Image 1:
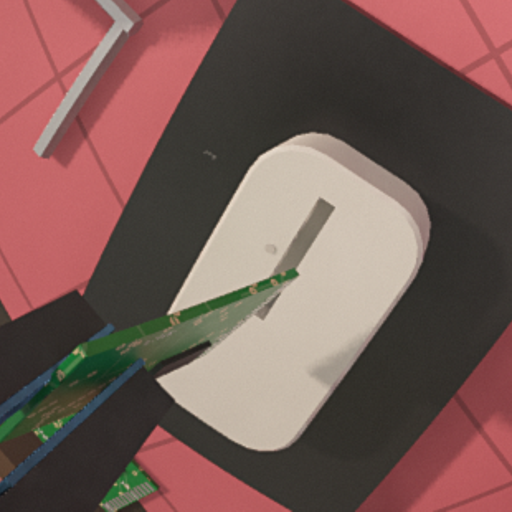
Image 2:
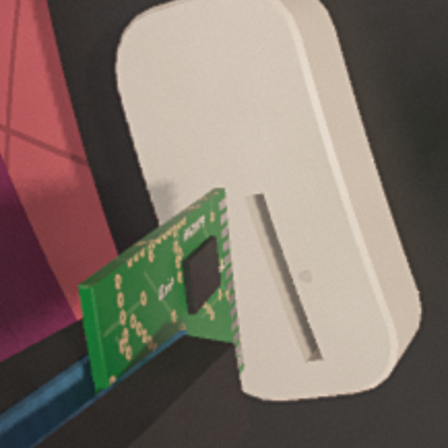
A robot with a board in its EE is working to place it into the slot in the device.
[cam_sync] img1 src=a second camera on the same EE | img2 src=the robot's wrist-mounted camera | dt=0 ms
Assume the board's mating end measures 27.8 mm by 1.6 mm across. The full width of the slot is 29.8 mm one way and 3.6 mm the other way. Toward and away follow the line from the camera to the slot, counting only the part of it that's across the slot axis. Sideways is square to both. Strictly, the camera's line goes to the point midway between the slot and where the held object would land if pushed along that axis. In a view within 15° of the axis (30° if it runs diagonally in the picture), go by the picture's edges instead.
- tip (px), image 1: [247, 314]
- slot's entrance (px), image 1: [290, 261]
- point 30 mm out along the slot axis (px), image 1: [233, 325]
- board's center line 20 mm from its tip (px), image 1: [176, 344]
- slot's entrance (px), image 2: [283, 280]
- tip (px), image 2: [228, 280]
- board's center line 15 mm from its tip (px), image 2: [201, 313]
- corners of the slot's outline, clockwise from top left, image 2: [244, 196], [262, 192], [323, 359], [305, 362]
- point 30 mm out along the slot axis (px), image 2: [194, 356]
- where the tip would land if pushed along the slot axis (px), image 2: [272, 247]
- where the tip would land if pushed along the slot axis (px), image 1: [275, 282]
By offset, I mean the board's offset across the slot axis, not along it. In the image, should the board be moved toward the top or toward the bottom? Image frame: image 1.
Top
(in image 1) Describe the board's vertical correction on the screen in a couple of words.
Move it up
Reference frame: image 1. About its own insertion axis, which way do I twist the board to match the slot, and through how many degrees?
Counterclockwise, through 14 degrees.
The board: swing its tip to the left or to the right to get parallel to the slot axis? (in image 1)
left
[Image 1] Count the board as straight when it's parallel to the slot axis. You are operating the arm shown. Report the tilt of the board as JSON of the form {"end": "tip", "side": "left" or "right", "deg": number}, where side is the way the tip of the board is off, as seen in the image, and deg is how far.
{"end": "tip", "side": "right", "deg": 12}
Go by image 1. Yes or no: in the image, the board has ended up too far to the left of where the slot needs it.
Yes
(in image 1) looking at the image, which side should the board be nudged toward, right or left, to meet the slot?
right
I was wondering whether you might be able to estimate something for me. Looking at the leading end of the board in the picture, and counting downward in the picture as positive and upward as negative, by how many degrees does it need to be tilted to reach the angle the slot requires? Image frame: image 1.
-7°
